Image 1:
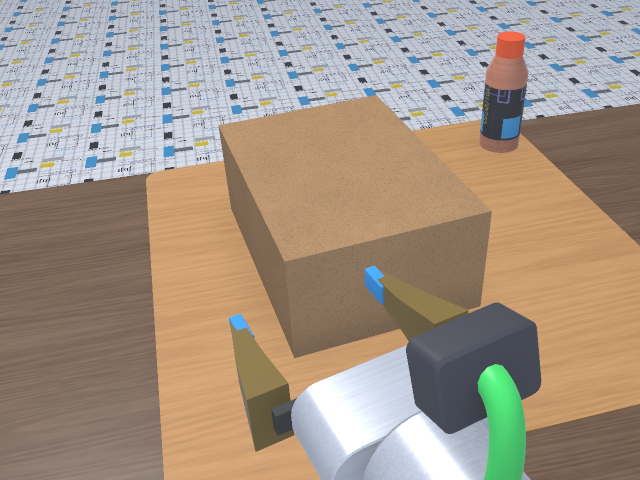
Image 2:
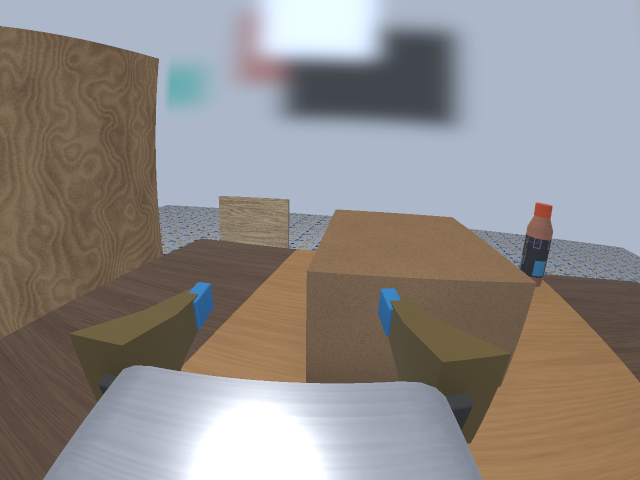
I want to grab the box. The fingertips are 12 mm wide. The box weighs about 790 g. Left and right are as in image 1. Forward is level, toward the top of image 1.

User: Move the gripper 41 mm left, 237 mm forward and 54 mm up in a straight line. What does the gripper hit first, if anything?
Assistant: Nothing
